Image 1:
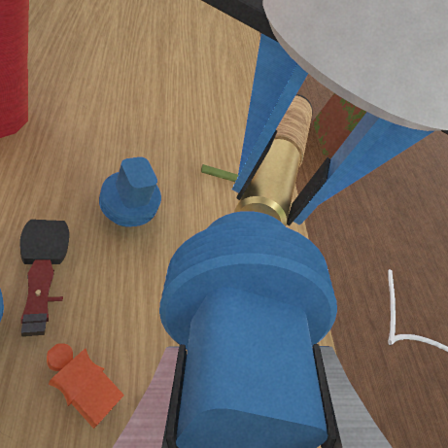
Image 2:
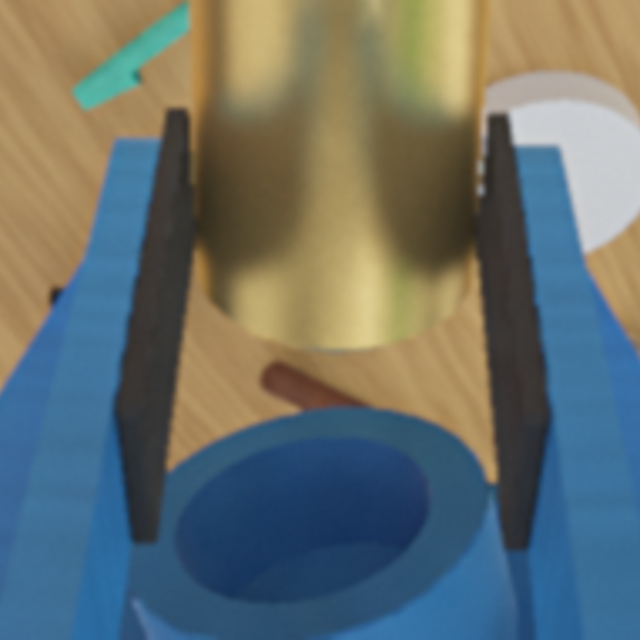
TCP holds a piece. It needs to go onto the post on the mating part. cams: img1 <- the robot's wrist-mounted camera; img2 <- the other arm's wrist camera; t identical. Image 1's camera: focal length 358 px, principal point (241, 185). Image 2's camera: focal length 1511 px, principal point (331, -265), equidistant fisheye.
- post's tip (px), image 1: (259, 221)
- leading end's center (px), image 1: (246, 246)
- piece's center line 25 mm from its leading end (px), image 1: (247, 303)
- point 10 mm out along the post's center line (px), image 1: (254, 236)
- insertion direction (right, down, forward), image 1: [0.23, -0.52, 0.82]
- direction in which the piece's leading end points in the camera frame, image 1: [-0.01, -0.56, 0.83]
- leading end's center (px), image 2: (301, 515)
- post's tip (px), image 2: (335, 284)
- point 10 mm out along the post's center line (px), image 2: (333, 376)
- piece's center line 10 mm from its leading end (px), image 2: (326, 592)
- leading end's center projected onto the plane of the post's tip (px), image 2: (302, 317)
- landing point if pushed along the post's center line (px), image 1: (258, 211)
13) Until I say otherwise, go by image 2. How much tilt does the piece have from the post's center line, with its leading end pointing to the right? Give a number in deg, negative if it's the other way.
-13
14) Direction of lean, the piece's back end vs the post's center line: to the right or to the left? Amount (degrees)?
right, 13°
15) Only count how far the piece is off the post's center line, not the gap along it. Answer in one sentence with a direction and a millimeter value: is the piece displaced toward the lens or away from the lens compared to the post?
It is displaced 4.8 mm toward the lens.
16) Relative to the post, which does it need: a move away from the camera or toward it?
away
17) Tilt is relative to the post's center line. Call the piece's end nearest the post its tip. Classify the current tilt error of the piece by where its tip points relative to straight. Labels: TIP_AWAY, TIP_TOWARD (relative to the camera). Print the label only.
TIP_AWAY
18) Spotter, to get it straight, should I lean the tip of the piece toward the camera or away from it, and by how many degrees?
Toward the camera, 4°
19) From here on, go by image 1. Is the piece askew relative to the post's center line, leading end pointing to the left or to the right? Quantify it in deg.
left, 14°
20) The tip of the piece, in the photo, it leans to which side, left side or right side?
left
